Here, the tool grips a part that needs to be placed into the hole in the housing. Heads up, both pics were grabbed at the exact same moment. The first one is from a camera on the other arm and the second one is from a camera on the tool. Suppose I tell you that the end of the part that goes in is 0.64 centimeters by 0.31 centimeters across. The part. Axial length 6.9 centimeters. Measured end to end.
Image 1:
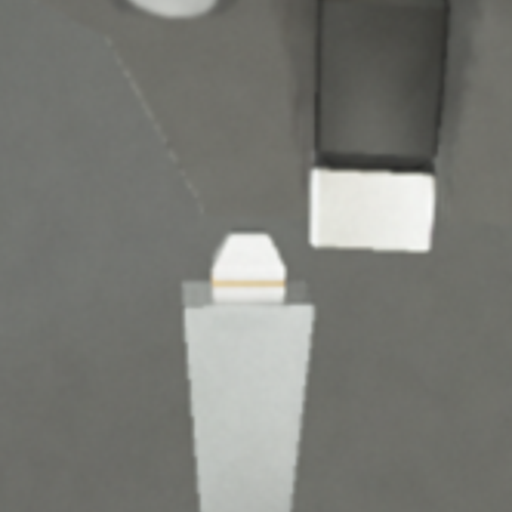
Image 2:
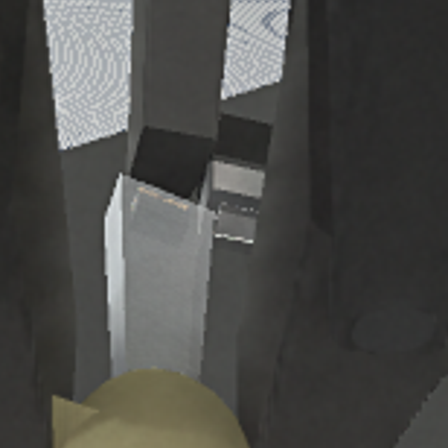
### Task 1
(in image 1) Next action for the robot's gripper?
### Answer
Tilt the part's tail end 6 degrees away from the camera, pivoting on its tip. Twist it 9 degrees counterclockwise, as seen from its tail end. Shift the part 1.14 cm right and 0.12 cm away from the camera. Then slide it straight in.
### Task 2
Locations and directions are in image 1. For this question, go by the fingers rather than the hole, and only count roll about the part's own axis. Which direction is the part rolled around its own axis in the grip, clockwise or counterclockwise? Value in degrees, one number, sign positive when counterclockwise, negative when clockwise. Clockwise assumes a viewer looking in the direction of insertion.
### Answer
-19
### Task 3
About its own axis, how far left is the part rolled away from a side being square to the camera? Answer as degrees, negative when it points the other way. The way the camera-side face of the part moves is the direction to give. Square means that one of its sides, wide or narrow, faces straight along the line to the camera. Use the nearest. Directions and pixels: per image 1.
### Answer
-5
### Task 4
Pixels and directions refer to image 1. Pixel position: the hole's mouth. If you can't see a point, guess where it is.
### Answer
(370, 229)
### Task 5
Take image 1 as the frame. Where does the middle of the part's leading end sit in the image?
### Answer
(248, 232)
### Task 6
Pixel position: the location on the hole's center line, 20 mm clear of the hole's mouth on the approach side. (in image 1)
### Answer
(360, 402)
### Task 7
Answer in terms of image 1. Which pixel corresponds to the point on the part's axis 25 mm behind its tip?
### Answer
(245, 461)
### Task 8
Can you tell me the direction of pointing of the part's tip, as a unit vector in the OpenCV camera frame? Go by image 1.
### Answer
[0.08, -0.90, -0.42]
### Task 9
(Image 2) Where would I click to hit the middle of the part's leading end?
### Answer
(159, 196)
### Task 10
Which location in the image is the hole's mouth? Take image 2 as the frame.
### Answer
(245, 225)
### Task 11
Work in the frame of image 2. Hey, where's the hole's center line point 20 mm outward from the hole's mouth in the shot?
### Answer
(251, 314)
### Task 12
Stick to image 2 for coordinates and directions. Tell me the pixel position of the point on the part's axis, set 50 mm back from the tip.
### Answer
(155, 416)
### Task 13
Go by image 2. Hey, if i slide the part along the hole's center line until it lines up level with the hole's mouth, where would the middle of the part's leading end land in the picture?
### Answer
(159, 195)
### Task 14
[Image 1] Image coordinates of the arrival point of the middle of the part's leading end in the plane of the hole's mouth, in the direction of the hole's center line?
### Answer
(248, 230)
